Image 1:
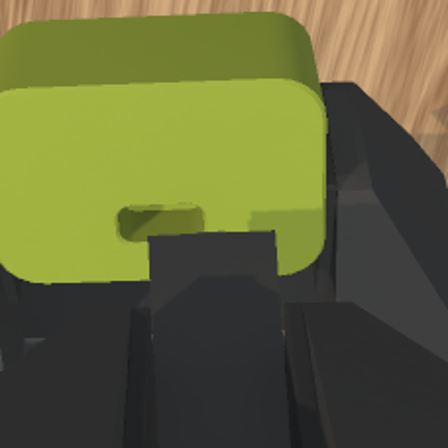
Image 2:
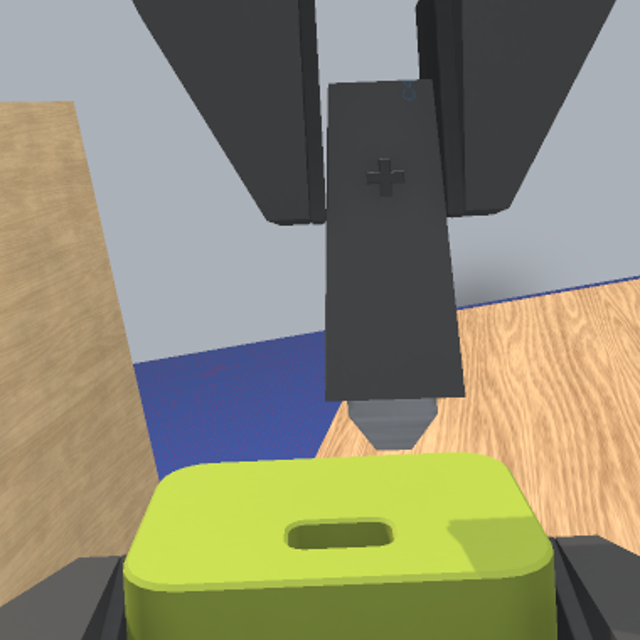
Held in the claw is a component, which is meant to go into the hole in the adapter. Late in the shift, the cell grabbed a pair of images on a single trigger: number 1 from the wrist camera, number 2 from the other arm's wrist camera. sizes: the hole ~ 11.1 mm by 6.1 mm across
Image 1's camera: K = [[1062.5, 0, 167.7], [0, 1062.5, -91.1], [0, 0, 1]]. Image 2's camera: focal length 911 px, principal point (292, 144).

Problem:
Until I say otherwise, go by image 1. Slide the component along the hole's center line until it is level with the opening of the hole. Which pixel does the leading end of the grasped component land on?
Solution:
(209, 198)
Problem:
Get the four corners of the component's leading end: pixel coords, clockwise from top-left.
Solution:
(194, 232), (227, 230), (227, 244), (194, 246)
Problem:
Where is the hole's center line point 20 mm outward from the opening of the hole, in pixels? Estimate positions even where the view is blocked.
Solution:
(158, 350)
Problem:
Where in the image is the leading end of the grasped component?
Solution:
(211, 238)
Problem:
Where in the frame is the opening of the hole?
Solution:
(161, 225)
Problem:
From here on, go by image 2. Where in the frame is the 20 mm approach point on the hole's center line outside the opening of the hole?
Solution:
(329, 343)
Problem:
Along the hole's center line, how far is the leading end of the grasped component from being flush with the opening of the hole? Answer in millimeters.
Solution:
7.2 mm
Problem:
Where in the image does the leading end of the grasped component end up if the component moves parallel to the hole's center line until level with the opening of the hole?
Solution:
(397, 512)
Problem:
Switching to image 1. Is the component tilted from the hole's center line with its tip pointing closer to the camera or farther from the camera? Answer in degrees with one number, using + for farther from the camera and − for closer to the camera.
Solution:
6
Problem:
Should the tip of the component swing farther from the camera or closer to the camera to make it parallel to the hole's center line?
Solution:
closer
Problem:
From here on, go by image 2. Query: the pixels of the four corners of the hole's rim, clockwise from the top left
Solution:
(288, 522), (390, 517), (395, 543), (286, 548)
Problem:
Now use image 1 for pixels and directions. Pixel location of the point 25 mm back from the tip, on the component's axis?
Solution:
(220, 398)
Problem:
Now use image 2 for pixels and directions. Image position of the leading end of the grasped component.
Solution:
(393, 447)
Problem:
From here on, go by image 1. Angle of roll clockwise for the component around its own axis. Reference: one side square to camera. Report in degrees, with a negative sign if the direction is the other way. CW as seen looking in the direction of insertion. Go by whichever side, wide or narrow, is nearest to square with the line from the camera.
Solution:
1
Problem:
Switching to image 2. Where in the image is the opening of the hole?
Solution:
(340, 532)
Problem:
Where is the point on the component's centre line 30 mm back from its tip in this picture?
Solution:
(381, 173)
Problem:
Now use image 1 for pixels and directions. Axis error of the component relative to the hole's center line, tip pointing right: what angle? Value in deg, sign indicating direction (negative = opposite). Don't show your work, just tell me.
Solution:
-1
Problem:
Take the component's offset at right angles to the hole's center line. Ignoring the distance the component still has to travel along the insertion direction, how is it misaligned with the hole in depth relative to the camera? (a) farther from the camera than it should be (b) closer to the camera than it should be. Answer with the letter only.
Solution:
b
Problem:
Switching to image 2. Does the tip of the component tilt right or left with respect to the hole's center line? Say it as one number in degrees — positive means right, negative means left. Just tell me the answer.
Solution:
-1
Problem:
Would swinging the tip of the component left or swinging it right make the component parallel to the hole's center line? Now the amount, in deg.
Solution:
right, 1°
